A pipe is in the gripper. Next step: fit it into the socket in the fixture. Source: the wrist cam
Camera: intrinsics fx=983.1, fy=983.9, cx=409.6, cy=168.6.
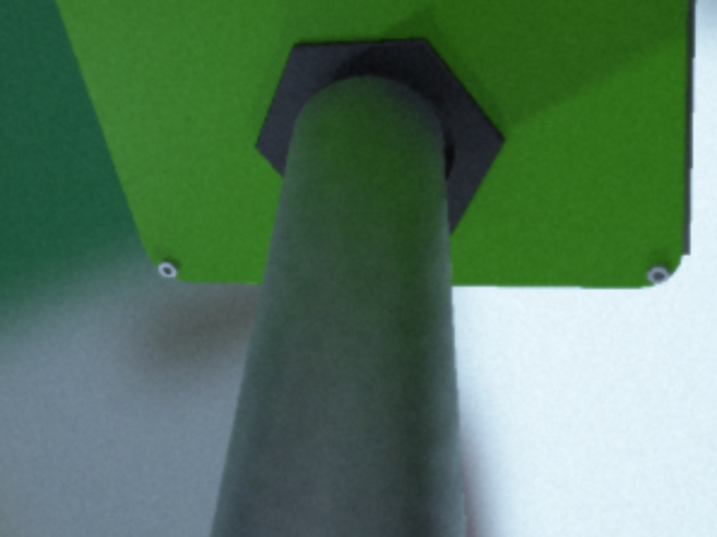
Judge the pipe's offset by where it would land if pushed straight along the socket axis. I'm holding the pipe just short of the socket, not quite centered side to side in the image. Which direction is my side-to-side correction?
Rightward.
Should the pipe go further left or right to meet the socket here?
right
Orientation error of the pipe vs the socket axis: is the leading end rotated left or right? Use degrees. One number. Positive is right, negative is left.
-9
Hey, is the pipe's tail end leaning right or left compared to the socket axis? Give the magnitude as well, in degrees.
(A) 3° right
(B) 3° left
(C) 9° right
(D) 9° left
C
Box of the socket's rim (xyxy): [298, 75, 454, 210]
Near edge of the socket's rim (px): (400,82)
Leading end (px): (367,144)
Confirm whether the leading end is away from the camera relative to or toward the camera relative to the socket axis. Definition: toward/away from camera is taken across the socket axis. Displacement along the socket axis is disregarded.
Toward
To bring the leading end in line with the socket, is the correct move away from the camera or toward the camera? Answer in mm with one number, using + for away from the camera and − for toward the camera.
2.9
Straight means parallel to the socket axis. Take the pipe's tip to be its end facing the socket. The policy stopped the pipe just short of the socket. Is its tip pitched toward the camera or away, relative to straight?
Its tip is pitched away from the camera.
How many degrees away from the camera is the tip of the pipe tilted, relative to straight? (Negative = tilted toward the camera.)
6°
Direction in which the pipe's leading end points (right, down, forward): [0.00, -0.53, 0.85]
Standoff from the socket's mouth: 4.8 mm
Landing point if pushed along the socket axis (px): (372,132)
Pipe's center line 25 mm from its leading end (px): (363,210)
